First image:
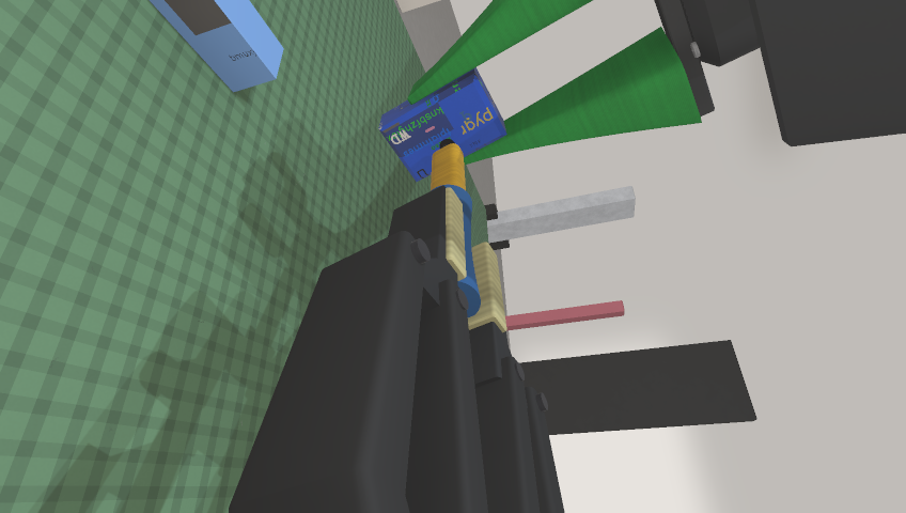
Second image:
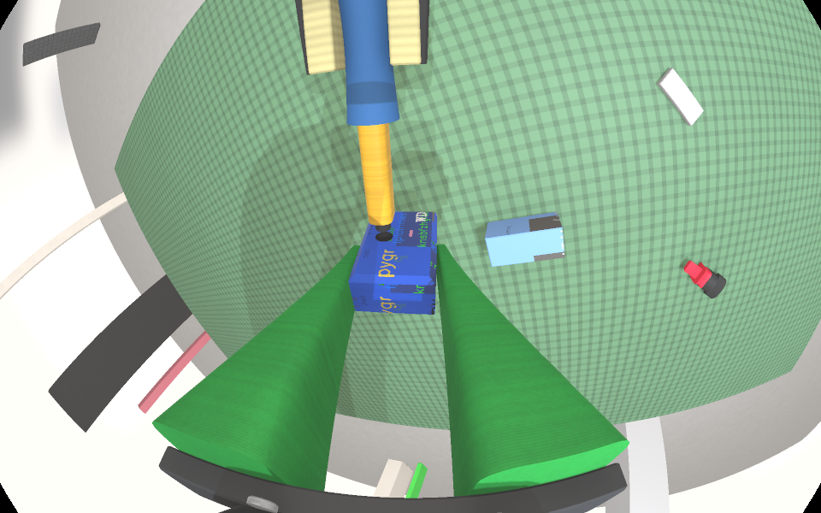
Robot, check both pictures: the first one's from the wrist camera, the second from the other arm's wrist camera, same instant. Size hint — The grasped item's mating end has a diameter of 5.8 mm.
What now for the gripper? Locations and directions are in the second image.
It's lined up and straight, so slide it straight in.

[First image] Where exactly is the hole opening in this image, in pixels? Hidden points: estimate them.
(447, 146)

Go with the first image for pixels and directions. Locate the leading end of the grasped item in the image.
(447, 150)

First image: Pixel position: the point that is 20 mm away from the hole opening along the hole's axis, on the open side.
(447, 170)

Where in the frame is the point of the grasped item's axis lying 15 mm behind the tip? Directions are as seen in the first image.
(447, 169)

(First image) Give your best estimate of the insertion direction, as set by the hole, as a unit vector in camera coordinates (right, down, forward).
[-0.01, -0.64, 0.77]

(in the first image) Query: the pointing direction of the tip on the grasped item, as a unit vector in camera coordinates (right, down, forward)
[-0.01, -0.64, 0.77]

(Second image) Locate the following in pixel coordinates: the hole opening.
(384, 236)

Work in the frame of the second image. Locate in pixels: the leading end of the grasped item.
(383, 227)

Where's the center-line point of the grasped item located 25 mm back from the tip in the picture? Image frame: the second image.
(377, 163)

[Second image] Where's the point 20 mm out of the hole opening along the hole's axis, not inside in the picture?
(379, 187)

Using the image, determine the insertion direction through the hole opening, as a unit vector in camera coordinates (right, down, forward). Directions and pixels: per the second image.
[0.03, 0.78, 0.62]

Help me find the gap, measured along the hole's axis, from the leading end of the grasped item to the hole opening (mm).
3.8

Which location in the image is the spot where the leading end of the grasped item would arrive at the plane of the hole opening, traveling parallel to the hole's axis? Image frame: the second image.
(384, 236)

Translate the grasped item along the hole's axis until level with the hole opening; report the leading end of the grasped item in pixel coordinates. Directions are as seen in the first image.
(447, 146)
